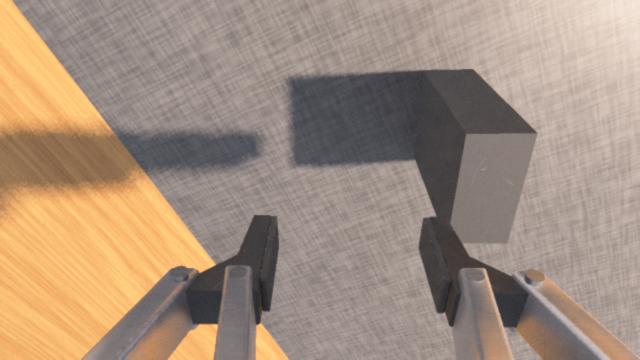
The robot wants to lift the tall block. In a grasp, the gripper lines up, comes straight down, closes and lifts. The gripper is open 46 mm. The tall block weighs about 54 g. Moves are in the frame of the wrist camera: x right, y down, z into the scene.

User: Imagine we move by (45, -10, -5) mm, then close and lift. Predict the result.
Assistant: The fingers miss it, and close on air.
